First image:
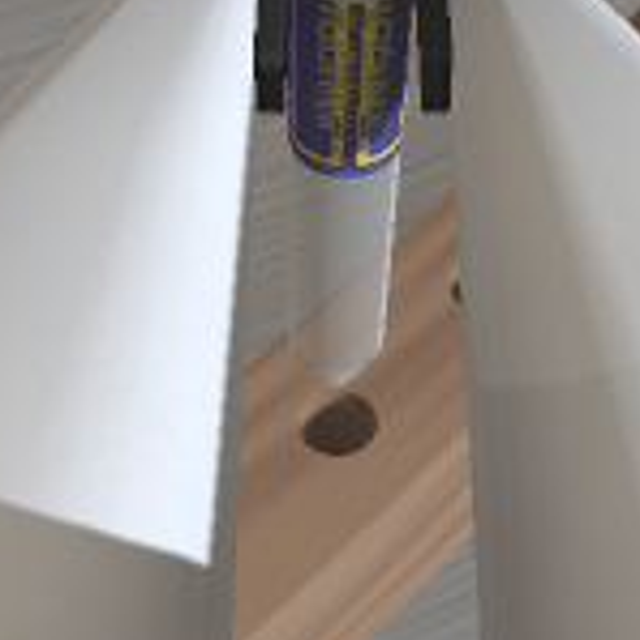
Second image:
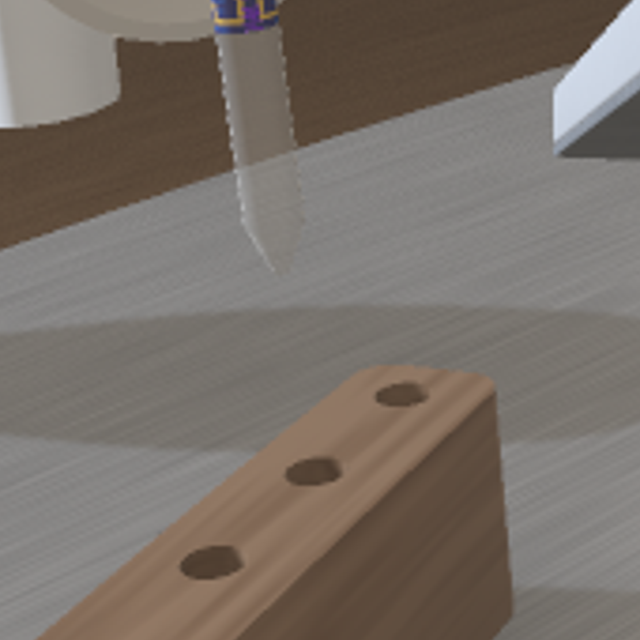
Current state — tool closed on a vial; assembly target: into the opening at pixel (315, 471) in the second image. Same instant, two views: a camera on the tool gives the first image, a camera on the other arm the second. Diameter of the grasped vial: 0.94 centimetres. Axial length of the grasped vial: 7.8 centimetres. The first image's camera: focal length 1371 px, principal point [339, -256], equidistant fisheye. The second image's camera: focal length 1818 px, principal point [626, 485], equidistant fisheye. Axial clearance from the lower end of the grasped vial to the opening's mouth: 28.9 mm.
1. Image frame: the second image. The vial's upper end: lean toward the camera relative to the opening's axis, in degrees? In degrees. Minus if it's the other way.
0
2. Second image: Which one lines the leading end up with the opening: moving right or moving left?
right
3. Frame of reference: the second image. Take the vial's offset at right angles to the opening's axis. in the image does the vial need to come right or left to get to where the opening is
right
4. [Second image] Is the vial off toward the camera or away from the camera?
away from the camera
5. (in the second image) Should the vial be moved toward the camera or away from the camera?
toward the camera
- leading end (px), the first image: [334, 378]
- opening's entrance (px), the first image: [337, 422]
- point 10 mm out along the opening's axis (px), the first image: [338, 382]
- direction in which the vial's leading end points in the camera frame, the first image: [-0.03, 0.85, 0.53]
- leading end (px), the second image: [282, 273]
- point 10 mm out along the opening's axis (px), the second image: [307, 412]
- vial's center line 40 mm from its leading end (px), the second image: [246, 19]
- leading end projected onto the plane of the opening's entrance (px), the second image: [304, 442]
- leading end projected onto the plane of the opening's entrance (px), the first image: [334, 498]
